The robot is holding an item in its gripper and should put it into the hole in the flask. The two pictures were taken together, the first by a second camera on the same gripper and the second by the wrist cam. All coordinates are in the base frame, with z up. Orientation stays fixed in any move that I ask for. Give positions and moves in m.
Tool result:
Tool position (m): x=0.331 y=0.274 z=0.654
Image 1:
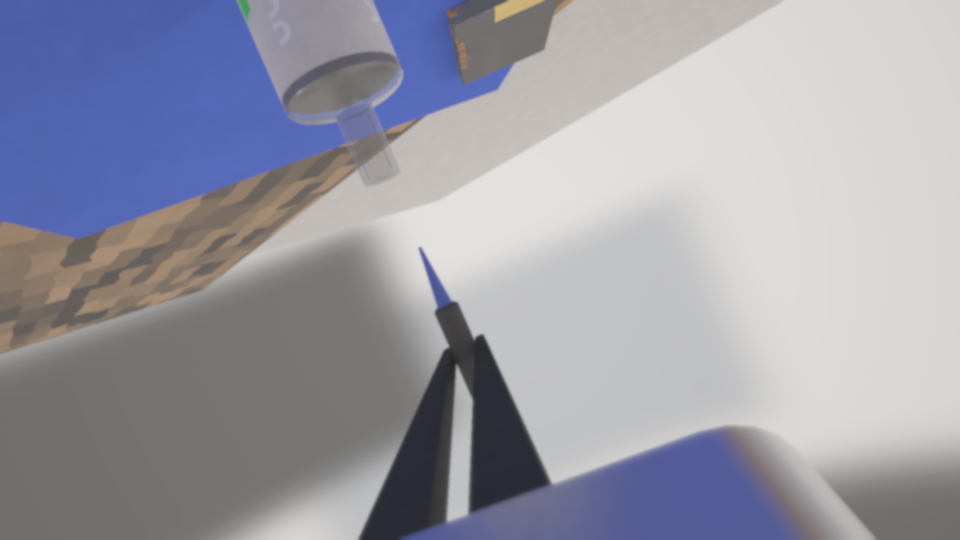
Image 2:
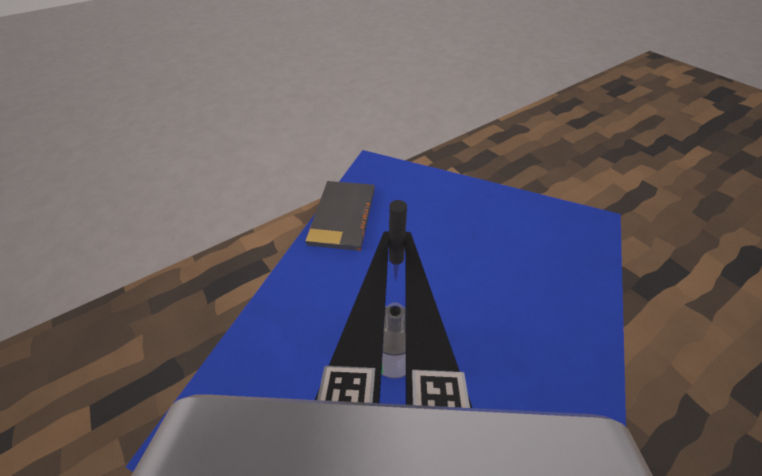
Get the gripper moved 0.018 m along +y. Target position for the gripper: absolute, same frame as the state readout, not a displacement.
x=0.331 y=0.292 z=0.654
